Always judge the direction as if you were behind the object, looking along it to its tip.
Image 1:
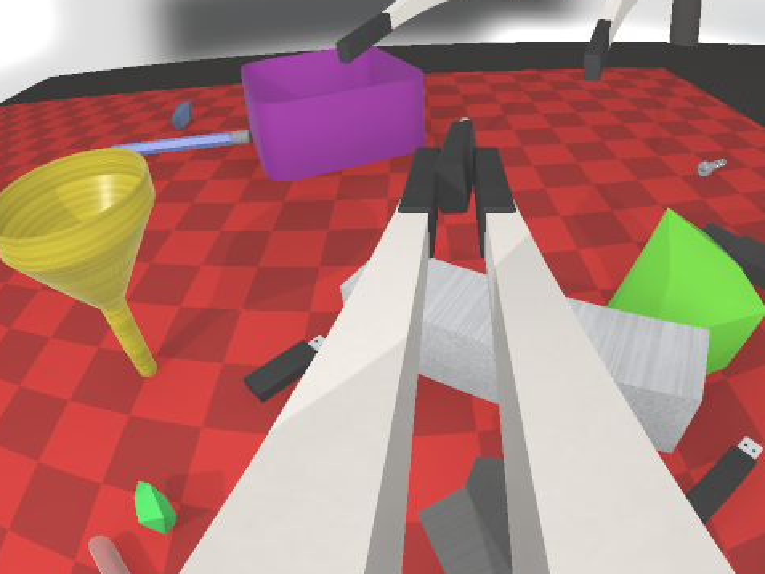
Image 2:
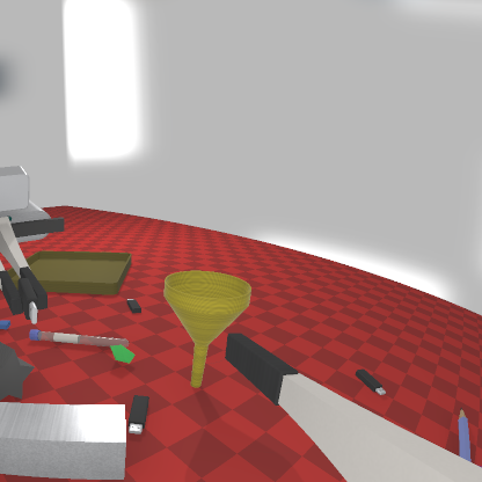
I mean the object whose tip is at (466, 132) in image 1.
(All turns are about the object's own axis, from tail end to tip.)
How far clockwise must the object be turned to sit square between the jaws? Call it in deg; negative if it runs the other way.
6.6

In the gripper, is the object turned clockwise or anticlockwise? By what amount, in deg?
Anticlockwise, 6.6°
